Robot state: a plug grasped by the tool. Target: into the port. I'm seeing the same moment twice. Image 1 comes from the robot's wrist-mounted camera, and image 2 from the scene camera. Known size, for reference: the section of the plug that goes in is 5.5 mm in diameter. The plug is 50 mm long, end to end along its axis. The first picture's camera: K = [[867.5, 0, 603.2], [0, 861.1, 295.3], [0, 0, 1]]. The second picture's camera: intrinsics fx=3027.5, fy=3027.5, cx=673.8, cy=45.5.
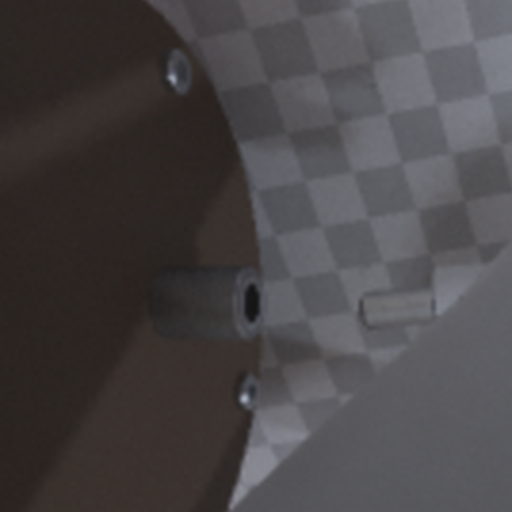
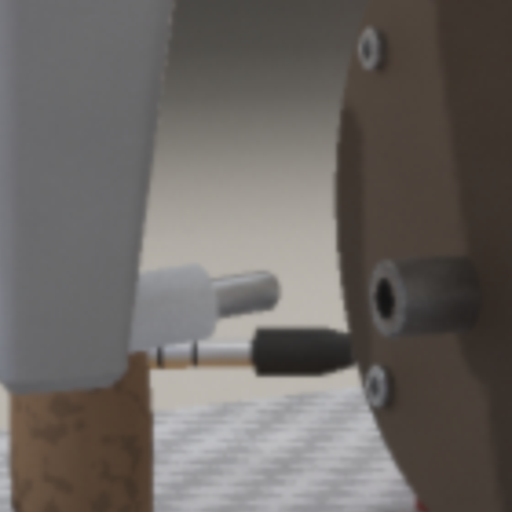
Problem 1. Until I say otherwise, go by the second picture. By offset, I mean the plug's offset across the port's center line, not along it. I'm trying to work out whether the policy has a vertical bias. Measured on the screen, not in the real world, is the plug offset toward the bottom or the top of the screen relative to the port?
Top
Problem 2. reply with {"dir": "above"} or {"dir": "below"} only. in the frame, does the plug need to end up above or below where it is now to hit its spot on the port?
{"dir": "below"}
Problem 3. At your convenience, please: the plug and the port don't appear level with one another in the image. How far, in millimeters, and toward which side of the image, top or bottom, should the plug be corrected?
Toward the bottom, 2.4 mm
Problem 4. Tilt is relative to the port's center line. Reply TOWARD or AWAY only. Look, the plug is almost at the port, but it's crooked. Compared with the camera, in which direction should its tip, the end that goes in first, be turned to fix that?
TOWARD
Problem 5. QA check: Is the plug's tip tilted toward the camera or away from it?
The tip is tilted 4° away from the camera.
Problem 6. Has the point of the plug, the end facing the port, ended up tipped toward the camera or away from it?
Away from it
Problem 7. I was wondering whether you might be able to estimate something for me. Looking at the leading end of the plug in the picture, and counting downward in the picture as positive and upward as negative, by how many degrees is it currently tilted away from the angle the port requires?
-5°
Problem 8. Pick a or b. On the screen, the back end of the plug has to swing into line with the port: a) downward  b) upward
b
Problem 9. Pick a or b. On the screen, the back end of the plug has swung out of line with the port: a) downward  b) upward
a
